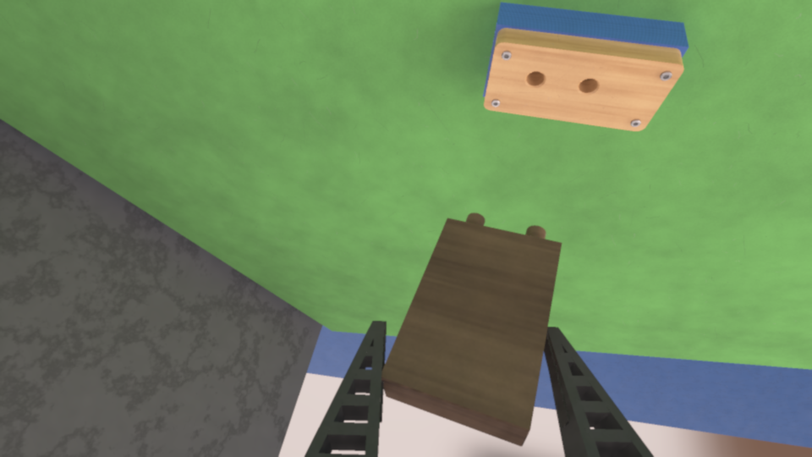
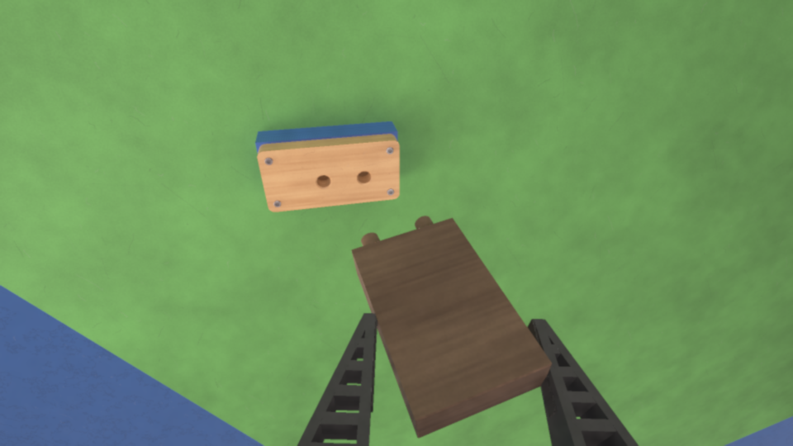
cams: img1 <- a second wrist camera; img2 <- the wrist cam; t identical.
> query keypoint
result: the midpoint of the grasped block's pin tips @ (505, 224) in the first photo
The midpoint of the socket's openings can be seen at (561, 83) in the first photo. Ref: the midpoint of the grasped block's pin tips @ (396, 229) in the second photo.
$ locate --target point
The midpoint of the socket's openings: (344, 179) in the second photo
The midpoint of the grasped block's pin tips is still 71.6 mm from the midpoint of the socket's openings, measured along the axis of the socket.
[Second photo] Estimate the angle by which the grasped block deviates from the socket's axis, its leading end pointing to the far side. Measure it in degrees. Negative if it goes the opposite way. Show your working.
Leading end at (396, 229)
50 mm back along its center line: (448, 331)
If it were straight, that would be at (428, 320)
The difference has a component of 19.0 px to the far side
At about 2.08 px/mm, that's 19.0 / 2.08 = 9.1 mm
Its back end leans asin(9.1 / 50) = 10° that way, so its leading end points to the near side
Answer: -10

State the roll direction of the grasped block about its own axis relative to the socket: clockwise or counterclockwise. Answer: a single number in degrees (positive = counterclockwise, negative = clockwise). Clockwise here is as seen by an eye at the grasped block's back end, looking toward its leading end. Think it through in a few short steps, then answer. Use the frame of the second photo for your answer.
Across its leading end, its midline runs from (361, 240) to (429, 219)
Matched to the socket, that would run from (360, 237) to (429, 222)
So it's rolled about 7° counterclockwise
Answer: +7

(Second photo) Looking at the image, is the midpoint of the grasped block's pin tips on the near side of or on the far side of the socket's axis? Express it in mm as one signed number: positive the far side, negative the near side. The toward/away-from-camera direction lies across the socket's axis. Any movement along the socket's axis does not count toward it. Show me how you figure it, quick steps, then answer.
The second photo: leading end at (396, 229), socket at (344, 179)
The first photo: leading end at (505, 224), socket at (561, 83)
Let g be the gap along the axis, d the offset away from the second photo's camera, and s the offset to the right in the second photo
s ≈ 17.5 mm
In the second photo it looks 23.8 mm out along the axis: 0.46 g + 0.88 d - 0.07 s = 23.8
In the first photo it looks 50.3 mm out along the axis: 0.62 g - 0.78 d - 0.07 s = 50.3
Solving: g = 71.7 mm, d = -9.1 mm
Answer: -9.1

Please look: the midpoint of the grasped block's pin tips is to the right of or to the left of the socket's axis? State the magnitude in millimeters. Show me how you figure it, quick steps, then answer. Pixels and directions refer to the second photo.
Leading end at (396, 229), socket at (344, 179)
Gap along the axis ≈ 71.6 mm
Pushed straight in, it lands at (370, 158)
Its miss has a component of 31.1 px right
Scale that way ≈ 1.78 px/mm
Offset = 31.1 / 1.78 = 17.5 mm
Answer: right, 17.5 mm

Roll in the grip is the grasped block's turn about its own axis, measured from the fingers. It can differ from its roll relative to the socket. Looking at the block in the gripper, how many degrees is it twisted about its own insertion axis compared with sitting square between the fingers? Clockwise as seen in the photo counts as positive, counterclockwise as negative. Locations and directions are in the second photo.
-8°
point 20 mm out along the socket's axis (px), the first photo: (560, 114)
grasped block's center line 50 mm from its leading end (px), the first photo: (472, 336)
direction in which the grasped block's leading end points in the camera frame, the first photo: [0.36, -0.71, 0.61]
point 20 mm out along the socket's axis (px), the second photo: (347, 197)
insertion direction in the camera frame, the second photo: [-0.20, -0.54, 0.82]
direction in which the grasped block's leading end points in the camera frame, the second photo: [-0.34, -0.65, 0.68]
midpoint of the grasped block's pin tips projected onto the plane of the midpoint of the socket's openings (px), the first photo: (520, 99)
